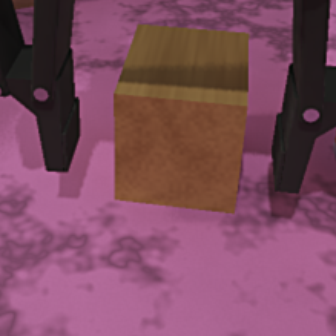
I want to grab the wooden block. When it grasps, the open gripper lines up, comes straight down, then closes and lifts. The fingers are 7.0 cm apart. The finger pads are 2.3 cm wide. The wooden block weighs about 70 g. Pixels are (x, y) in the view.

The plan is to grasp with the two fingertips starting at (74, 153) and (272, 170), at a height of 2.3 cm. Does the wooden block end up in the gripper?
Yes
